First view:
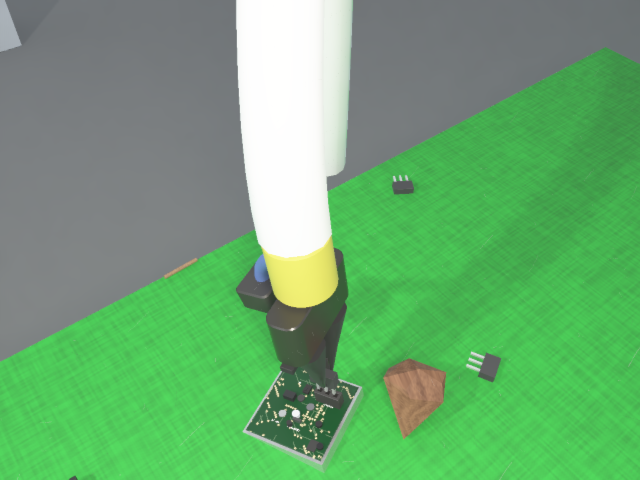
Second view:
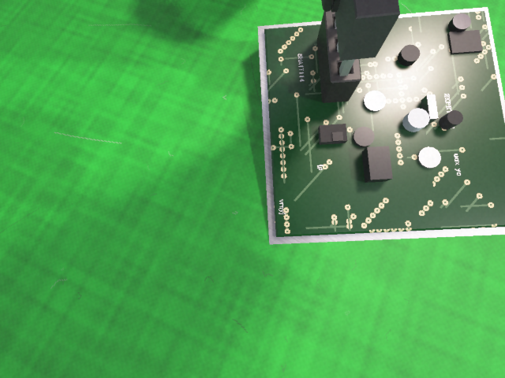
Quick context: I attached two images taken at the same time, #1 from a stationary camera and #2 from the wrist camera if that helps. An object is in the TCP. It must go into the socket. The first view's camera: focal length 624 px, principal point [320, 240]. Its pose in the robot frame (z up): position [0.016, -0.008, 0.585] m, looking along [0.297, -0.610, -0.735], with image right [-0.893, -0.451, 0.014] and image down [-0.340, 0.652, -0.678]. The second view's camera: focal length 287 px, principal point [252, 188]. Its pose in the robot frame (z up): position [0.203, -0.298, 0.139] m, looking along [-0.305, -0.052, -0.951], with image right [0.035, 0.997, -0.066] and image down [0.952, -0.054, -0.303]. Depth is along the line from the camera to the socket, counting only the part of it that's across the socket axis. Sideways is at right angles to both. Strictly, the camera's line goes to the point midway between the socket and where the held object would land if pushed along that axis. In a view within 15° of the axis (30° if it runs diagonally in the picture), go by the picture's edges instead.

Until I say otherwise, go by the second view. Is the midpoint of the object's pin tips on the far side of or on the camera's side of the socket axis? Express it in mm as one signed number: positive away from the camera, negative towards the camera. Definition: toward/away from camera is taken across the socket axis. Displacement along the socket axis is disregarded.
-2.0

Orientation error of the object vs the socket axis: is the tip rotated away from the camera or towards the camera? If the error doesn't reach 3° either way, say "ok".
ok

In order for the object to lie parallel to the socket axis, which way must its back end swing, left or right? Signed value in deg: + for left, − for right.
-1

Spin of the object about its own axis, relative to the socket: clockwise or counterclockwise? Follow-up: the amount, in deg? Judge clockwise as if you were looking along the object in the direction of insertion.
0°

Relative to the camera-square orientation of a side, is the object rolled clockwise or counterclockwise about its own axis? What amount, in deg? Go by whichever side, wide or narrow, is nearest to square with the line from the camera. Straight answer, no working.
Counterclockwise, 23°
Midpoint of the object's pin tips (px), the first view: [326, 390]
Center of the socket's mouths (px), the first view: [327, 392]
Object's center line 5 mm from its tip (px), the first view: [325, 387]
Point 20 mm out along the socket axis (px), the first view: [325, 379]
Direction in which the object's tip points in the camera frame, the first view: [0.12, 0.74, 0.66]
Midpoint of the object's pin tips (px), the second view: [340, 48]
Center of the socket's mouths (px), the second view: [342, 43]
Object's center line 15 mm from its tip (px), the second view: [353, 13]
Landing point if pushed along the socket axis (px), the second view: [340, 48]
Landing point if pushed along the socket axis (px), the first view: [326, 390]
